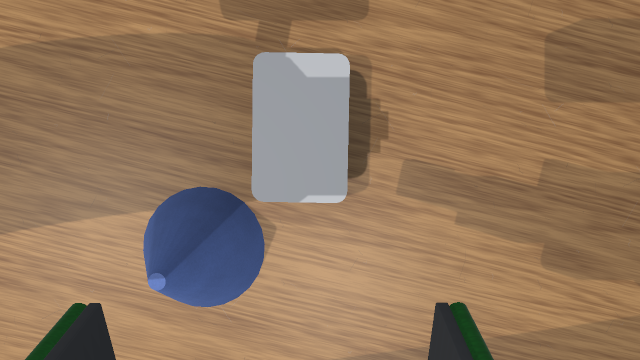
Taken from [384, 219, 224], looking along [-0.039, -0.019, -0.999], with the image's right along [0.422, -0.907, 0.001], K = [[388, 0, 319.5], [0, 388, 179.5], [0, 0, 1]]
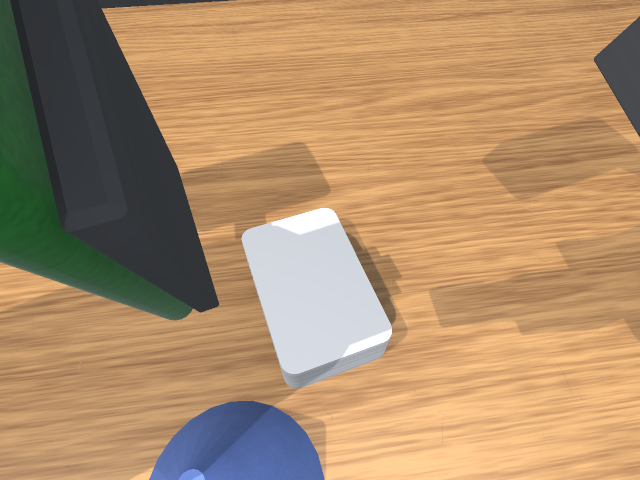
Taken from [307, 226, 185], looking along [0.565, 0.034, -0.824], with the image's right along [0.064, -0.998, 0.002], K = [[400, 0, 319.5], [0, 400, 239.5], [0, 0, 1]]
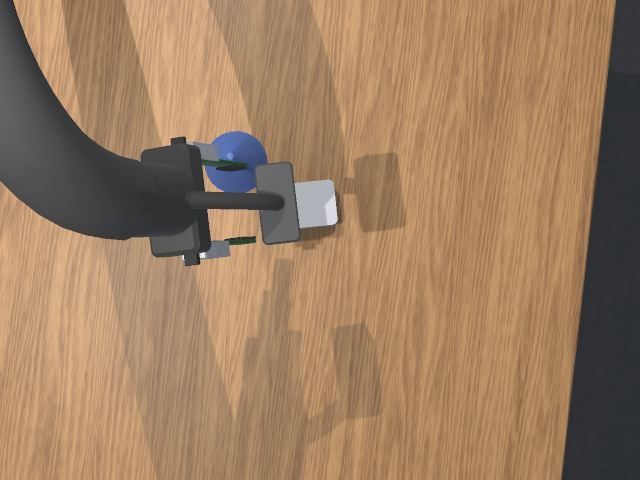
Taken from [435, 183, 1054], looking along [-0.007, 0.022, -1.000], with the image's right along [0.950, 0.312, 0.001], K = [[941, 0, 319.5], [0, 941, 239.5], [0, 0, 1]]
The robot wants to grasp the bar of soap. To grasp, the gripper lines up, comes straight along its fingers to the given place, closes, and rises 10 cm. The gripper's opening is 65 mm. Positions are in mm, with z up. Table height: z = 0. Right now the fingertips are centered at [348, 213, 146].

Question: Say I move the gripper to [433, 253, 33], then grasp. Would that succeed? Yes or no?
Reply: No

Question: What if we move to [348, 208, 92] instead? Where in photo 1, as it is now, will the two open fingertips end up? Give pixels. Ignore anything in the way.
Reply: [209, 272] and [397, 272]

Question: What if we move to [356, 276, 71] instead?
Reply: [77, 166] and [241, 165]

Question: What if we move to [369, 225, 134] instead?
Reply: [130, 211] and [408, 210]

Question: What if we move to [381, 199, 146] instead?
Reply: [241, 218] and [563, 218]
